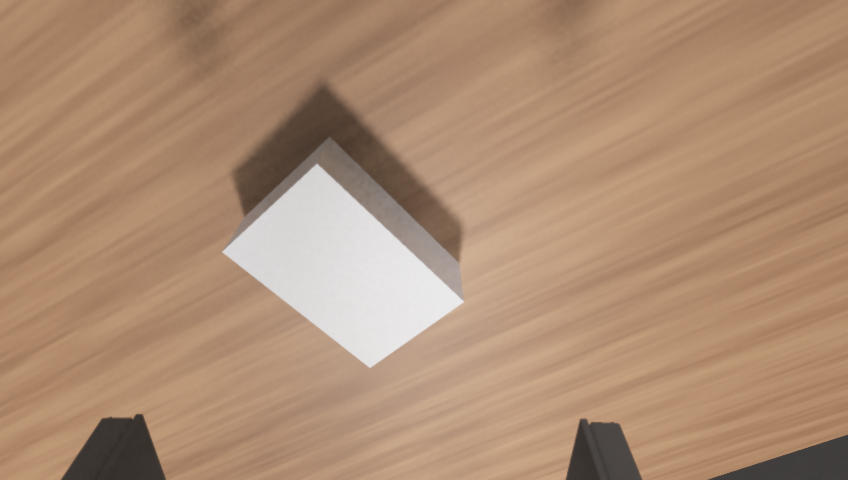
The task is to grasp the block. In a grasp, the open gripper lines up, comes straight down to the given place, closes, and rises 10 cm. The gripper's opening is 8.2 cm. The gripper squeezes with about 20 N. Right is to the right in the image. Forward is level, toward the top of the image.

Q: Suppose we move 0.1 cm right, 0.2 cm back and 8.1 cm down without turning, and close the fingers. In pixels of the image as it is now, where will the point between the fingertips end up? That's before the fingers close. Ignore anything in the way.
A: (390, 252)

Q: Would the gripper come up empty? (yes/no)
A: yes
